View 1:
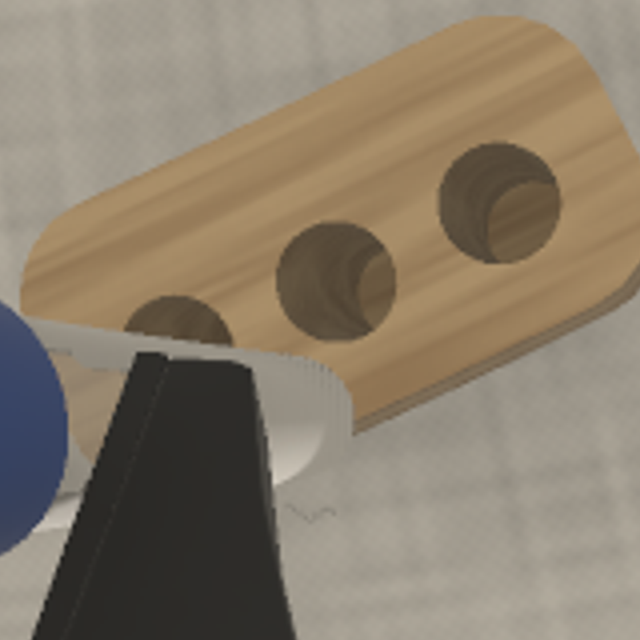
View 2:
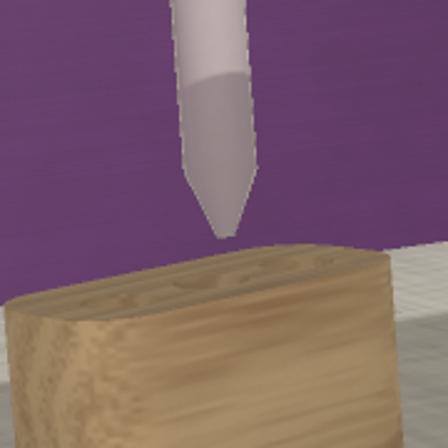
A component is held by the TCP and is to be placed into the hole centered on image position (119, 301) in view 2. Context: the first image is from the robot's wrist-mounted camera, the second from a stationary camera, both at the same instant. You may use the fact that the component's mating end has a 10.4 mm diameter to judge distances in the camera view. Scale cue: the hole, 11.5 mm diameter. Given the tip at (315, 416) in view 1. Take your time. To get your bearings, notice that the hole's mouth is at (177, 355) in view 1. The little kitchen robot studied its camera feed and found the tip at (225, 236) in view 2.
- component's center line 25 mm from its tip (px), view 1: (246, 419)
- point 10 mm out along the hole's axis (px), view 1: (144, 355)
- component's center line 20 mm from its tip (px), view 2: (214, 95)
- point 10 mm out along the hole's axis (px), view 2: (113, 232)
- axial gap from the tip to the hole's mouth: 8.5 mm
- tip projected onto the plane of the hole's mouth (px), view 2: (230, 295)
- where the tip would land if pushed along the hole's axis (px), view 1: (334, 412)
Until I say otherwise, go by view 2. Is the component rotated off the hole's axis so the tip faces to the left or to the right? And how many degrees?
0 degrees
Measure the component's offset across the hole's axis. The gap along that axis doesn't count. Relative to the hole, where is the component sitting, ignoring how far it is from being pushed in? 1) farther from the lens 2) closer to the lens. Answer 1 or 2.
2
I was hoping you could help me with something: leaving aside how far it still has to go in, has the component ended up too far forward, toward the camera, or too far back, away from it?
forward
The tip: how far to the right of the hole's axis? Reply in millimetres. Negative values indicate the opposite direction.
15.7
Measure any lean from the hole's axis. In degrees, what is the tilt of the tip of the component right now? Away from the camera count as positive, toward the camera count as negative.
-2°
